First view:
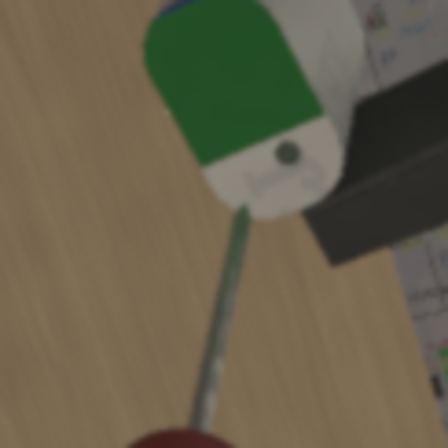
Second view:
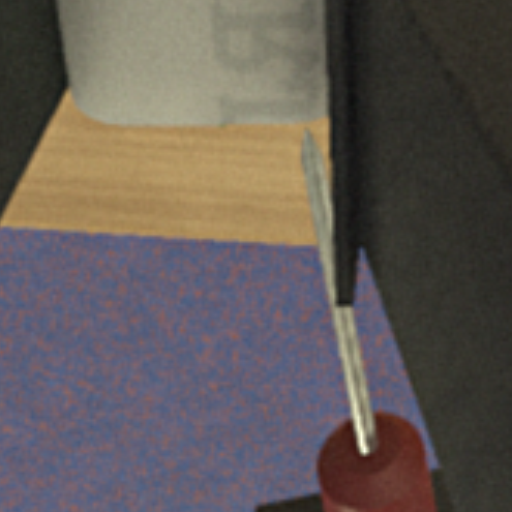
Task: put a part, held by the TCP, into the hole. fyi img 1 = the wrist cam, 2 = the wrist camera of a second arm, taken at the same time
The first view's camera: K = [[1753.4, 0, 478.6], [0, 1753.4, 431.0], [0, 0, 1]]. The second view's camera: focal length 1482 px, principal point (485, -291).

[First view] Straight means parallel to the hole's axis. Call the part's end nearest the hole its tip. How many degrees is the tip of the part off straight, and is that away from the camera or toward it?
5°, toward the camera

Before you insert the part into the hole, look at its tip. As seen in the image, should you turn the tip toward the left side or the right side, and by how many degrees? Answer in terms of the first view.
The right side, 2 degrees

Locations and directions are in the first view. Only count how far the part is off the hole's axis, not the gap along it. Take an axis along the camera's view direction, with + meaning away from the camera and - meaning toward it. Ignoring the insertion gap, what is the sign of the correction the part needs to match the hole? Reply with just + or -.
-

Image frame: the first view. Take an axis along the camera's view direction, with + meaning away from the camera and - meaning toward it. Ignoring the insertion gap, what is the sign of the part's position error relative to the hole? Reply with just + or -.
+
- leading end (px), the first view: (245, 204)
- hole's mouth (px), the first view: (286, 155)
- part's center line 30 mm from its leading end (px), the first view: (204, 398)
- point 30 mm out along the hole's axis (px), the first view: (248, 301)
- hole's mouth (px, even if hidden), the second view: (294, 79)
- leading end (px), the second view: (306, 129)
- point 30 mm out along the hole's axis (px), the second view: (314, 360)
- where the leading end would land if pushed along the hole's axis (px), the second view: (301, 51)
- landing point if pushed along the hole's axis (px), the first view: (255, 170)
